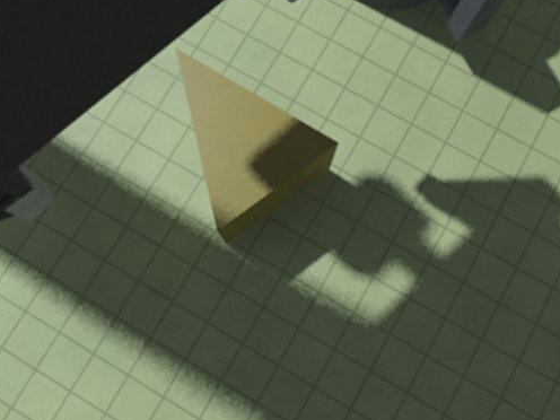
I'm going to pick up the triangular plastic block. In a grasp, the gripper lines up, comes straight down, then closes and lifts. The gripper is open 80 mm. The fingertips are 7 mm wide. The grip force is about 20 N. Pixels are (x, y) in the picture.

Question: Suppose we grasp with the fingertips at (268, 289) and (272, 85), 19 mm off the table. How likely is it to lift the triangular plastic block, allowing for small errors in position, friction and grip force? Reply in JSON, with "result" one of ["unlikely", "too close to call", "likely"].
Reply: {"result": "too close to call"}
